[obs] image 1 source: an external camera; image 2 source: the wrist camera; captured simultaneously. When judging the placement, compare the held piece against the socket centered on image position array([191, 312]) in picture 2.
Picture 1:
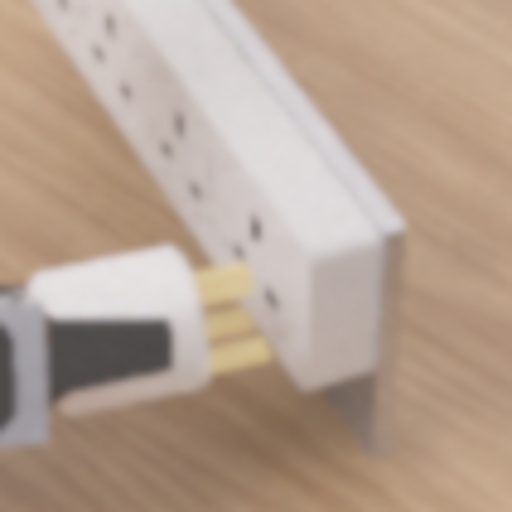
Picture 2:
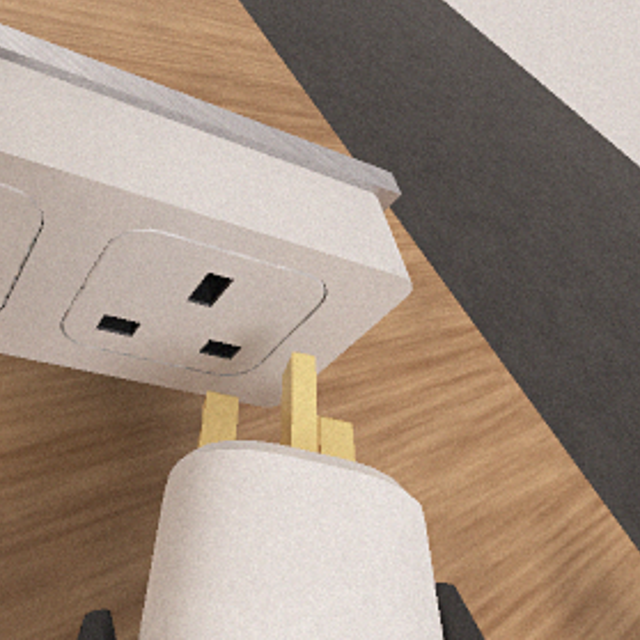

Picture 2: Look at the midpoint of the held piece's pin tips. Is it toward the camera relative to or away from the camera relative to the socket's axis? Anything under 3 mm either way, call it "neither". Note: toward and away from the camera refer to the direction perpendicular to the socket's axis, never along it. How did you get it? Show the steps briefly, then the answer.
Picture 2: leading end at [288, 385], socket at [191, 312]
Picture 1: leading end at [254, 302], socket at [255, 250]
Let g be the gap along the axis, d the offset away from picture 2's camera, and s the offset to the right in picture 2
s ≈ 16.7 mm
In picture 2 it looks 12.9 mm out along the axis: 0.84 g + 0.53 d - 0.05 s = 12.9
In picture 1 it looks 13.7 mm across the axis (down is positive): 0.98 d + 0.2 s = 13.7
Solving: g = 9.7 mm, d = 10.6 mm
Answer: away
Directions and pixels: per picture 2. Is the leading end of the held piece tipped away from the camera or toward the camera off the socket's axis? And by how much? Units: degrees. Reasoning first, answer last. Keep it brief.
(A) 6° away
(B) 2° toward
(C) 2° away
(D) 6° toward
If it were straight, the held piece would be seen about 64° from end-on
It's seen about 62° from end-on
Its tail end leans 64 - 62 = 2° toward the camera, so its leading end points away from the camera
Answer: C
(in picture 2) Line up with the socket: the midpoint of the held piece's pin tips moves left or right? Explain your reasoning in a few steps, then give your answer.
Leading end at [288, 385], socket at [191, 312]
Gap along the axis ≈ 9.5 mm
Pushed straight in, it lands at [280, 336]
Its miss has a component of 86.4 px right
Scale that way ≈ 5.17 px/mm
Offset = 86.4 / 5.17 = 16.7 mm
Answer: left
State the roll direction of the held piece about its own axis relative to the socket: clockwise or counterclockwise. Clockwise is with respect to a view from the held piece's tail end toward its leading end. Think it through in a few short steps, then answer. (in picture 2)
Across its leading end, its midline runs from [213, 368] to [364, 401]
Matched to the socket, that would run from [221, 356] to [353, 412]
So it's rolled about 18° counterclockwise
Answer: counterclockwise
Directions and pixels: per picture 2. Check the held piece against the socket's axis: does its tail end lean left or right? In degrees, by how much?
left, 10°
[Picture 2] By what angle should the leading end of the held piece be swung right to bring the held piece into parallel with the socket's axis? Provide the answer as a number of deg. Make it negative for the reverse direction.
-10
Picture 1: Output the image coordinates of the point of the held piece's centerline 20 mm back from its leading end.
[184, 317]
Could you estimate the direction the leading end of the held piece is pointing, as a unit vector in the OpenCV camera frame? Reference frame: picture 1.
[0.95, -0.22, 0.20]
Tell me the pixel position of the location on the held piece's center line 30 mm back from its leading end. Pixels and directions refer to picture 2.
[284, 602]
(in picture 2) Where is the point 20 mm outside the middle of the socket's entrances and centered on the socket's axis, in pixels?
[193, 428]
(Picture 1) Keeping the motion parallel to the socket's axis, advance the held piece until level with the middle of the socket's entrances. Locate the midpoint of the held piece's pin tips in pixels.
[285, 293]
